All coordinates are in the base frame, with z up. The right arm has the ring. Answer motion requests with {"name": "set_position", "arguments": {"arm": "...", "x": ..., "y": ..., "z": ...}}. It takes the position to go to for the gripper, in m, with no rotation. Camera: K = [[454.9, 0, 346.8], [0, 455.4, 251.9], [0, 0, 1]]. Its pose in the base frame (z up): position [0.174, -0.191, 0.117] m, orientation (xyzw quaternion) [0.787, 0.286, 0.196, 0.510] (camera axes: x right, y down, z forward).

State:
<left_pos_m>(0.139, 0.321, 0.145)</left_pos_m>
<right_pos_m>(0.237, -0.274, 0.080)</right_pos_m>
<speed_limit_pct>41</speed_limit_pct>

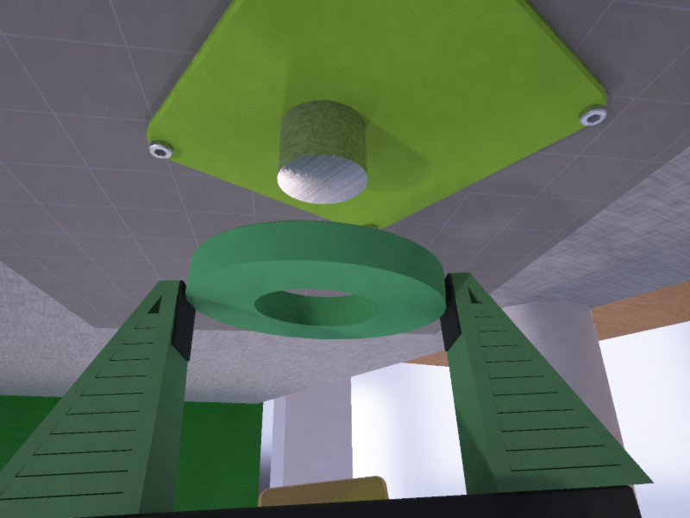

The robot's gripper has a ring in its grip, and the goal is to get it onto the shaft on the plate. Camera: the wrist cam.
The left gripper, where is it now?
(0.139, 0.321, 0.145)
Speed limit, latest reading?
41%
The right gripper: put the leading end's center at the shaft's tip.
{"name": "set_position", "arguments": {"arm": "right", "x": 0.235, "y": -0.271, "z": 0.055}}
